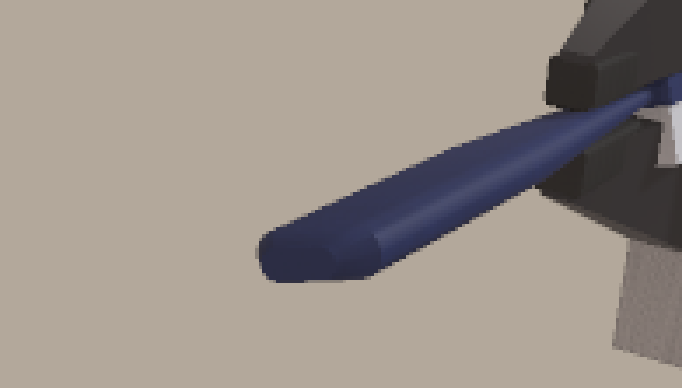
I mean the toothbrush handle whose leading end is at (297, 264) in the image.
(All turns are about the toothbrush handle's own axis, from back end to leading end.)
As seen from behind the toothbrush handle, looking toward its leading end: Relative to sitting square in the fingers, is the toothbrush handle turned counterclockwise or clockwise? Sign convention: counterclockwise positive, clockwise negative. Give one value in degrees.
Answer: -17.6

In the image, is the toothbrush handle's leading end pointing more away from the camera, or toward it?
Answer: toward
